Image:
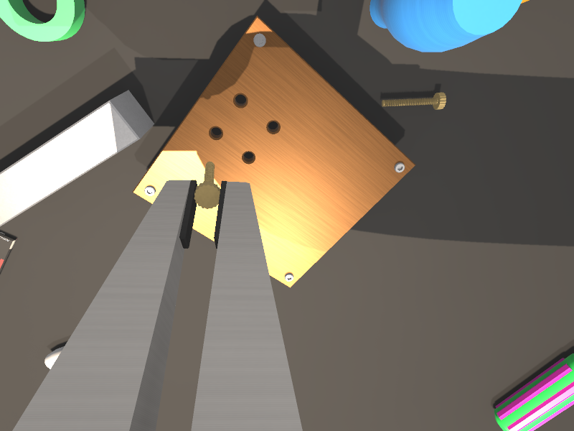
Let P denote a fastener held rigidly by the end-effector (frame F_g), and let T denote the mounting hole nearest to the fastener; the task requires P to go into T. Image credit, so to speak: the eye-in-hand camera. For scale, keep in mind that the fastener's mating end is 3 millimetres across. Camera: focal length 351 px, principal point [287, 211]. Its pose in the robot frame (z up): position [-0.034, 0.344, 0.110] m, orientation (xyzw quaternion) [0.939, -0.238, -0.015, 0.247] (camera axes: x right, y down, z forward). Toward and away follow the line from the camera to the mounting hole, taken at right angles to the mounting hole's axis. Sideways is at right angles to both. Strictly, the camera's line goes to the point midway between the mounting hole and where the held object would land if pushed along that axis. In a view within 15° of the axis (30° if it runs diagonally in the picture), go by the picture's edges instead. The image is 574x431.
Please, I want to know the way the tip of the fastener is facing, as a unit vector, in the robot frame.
[-0.09, 0.01, -1.00]
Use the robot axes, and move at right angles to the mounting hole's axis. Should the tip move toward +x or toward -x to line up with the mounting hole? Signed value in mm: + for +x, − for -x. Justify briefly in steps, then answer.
Move to the right ≈ -1.4 mm, along [0.66, -0.75, 0.00]
Move further from the camera ≈ -3.4 mm, along [-0.75, -0.66, 0.00]
x: -1.4 × 0.66 + -3.4 × -0.75 = 1.6 mm
=> 1.6
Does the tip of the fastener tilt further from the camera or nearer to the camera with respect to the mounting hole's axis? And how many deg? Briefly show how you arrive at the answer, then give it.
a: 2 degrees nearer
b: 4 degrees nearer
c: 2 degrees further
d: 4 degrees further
Tip at [210, 165]
20 mm back along its center line: [208, 187]
If it were straight, that would be at [202, 189]
The difference has a component of 4.0 px nearer to the camera
At about 3.13 px/mm, that's 4.0 / 3.13 = 1.3 mm
Its tail end leans asin(1.3 / 20) = 4° that way, so its tip points further from the camera
=> d
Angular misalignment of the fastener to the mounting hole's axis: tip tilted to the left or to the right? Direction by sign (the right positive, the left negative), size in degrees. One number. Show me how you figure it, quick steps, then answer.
Tip at [210, 165]
20 mm back along its center line: [208, 187]
If it were straight, that would be at [202, 189]
The difference has a component of 4.6 px to the right
At about 3.56 px/mm, that's 4.6 / 3.56 = 1.3 mm
Its tail end leans asin(1.3 / 20) = 4° that way, so its tip points to the left
=> -4
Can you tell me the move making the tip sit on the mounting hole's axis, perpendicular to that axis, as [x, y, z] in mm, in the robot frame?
[1.7, 3.3, 0.0]
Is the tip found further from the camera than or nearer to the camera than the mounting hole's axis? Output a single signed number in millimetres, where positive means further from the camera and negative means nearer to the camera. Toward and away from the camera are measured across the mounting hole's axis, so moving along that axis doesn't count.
3.4
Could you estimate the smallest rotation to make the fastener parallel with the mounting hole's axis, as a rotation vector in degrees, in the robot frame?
[0, -5, 0]
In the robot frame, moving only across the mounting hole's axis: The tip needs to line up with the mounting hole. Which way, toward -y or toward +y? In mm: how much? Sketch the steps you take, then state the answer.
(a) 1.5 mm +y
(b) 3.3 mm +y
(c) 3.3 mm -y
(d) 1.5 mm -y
Move to the right ≈ -1.4 mm, along [0.66, -0.75, 0.00]
Move further from the camera ≈ -3.4 mm, along [-0.75, -0.66, 0.00]
y: -1.4 × -0.75 + -3.4 × -0.66 = 3.3 mm
=> b
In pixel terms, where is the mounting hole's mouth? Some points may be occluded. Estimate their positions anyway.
[215, 133]
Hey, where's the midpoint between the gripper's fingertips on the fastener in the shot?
[210, 186]
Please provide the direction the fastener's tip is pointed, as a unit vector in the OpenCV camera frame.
[-0.17, -0.43, 0.88]
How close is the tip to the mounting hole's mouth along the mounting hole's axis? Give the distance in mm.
26.3 mm
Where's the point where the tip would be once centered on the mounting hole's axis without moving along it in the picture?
[208, 154]
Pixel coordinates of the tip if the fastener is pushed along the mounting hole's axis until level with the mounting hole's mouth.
[216, 142]
